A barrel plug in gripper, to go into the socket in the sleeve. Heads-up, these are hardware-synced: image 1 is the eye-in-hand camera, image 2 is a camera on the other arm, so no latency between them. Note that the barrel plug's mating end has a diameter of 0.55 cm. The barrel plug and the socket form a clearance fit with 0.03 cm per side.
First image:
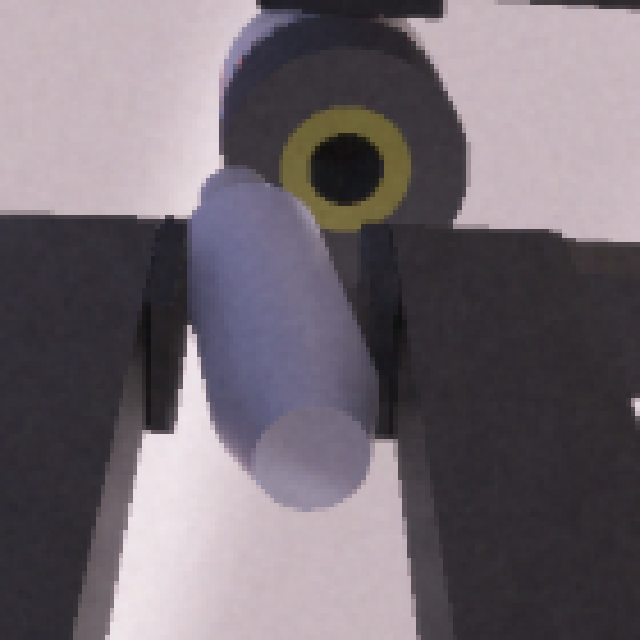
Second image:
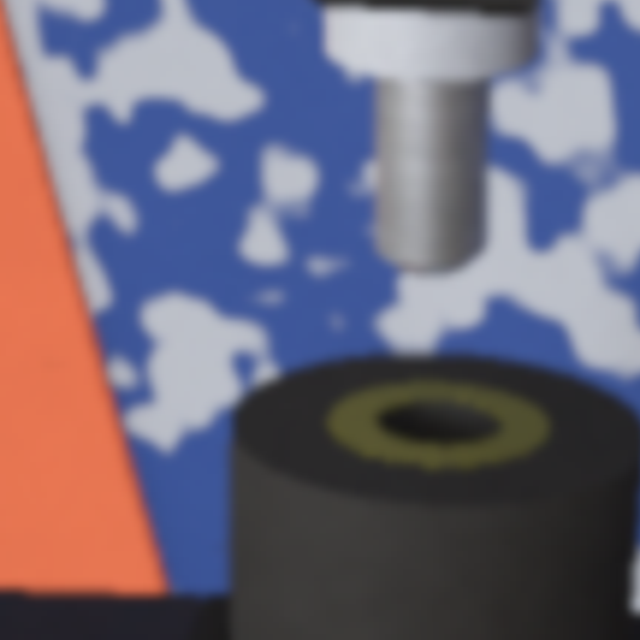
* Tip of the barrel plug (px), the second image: (431, 260)
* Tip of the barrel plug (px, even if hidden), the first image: (233, 196)
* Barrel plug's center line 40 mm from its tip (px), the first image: (308, 444)
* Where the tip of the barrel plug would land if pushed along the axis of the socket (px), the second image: (427, 357)
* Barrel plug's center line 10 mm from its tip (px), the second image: (433, 67)

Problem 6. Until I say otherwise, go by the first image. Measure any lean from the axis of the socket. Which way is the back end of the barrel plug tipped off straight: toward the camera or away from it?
The back end is tipped away from the camera.
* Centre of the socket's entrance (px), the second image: (439, 422)
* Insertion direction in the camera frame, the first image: [-0.04, -0.38, 0.92]
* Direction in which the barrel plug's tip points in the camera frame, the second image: [-0.02, 0.83, 0.56]
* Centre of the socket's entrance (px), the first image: (346, 169)

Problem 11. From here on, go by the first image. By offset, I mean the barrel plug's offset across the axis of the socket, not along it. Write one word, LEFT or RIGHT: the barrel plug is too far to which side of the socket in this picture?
LEFT

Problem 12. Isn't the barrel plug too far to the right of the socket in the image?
No
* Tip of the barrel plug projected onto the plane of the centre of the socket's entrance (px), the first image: (232, 176)
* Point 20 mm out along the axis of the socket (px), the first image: (367, 258)

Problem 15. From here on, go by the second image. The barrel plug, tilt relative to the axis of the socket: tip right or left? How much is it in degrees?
Right, 2°

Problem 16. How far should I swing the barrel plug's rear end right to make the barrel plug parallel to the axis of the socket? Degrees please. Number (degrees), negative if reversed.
2
